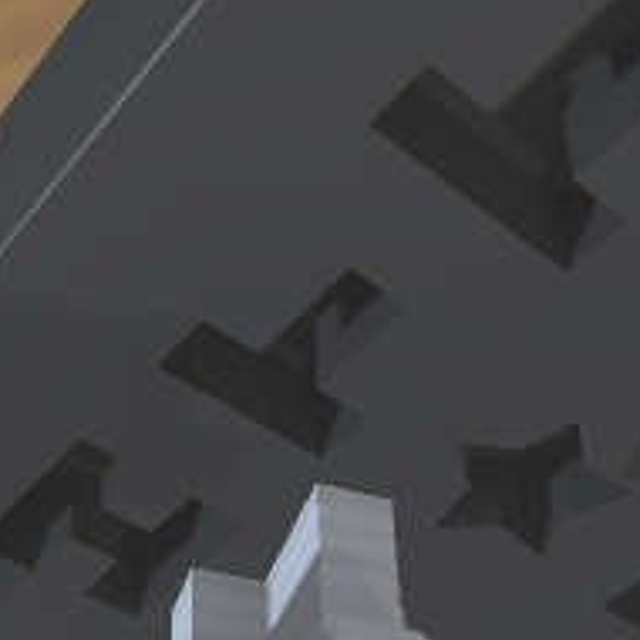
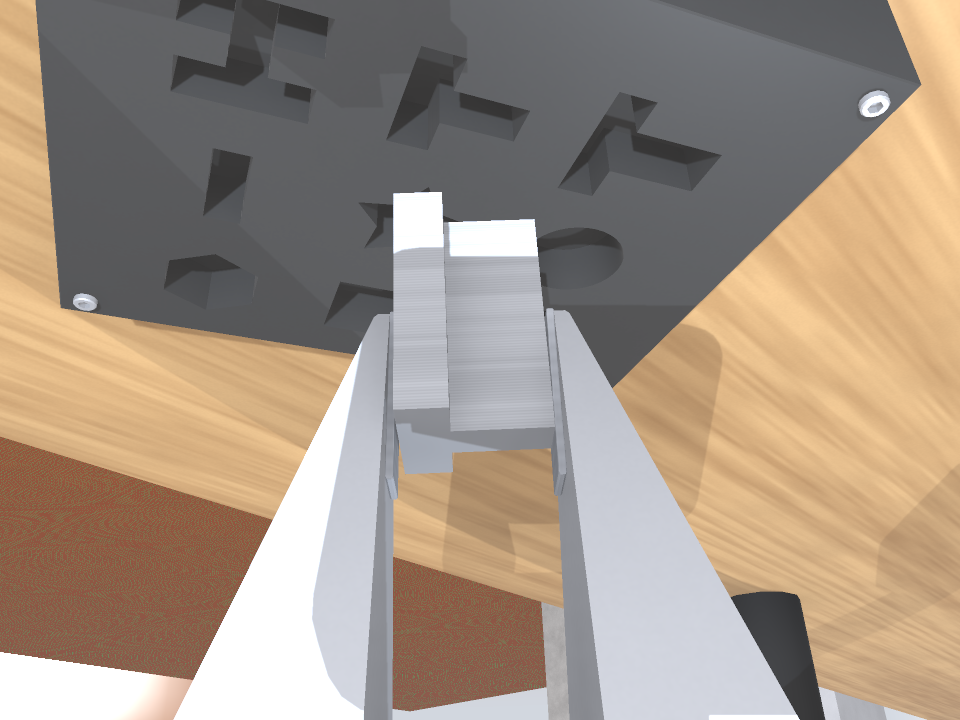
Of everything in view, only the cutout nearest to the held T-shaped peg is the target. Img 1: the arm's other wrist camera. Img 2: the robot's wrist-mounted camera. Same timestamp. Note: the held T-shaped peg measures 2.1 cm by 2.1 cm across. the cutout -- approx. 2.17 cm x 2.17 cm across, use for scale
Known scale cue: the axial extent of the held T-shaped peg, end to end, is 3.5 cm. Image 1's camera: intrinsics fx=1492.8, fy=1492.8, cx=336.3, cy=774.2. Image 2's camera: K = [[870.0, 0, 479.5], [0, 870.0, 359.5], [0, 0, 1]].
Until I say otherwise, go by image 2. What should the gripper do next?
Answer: Twist the held T-shaped peg 20 degrees clockwise, as seen from its tail end. Then guide it straight in.

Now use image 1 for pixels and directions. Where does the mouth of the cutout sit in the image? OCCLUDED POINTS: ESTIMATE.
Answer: (307, 354)

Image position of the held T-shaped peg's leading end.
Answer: (313, 566)

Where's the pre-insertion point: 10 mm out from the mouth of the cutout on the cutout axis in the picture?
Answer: (309, 427)

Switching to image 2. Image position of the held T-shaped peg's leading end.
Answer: (466, 235)

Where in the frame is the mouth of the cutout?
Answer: (463, 111)

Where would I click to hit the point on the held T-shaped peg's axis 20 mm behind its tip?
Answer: (471, 345)

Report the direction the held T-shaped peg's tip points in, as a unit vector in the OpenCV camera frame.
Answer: [-0.05, -0.87, 0.50]

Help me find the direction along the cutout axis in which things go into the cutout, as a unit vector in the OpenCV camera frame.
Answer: [-0.03, -0.86, 0.51]

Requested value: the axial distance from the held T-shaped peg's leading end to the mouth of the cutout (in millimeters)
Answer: 27.0

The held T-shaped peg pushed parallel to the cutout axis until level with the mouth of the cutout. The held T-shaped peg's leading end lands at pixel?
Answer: (463, 111)

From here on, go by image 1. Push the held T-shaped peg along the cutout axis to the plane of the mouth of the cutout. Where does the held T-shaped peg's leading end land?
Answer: (308, 354)
